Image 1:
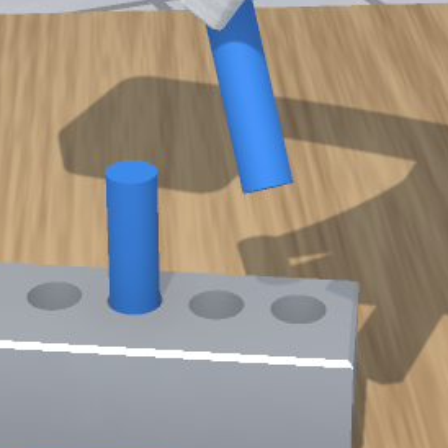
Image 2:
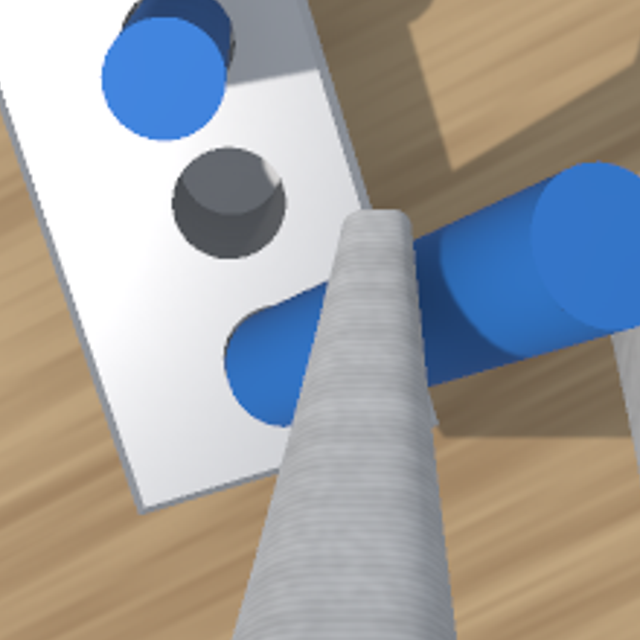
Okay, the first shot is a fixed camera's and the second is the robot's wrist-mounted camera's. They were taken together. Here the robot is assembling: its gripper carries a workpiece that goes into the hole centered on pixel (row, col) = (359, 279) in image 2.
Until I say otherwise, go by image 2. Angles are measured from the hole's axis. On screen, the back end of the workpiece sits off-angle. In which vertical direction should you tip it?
Down
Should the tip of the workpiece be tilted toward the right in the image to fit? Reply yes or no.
yes
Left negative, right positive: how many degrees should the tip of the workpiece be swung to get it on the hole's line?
21°
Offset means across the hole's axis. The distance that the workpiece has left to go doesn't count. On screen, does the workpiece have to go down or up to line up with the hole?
Down
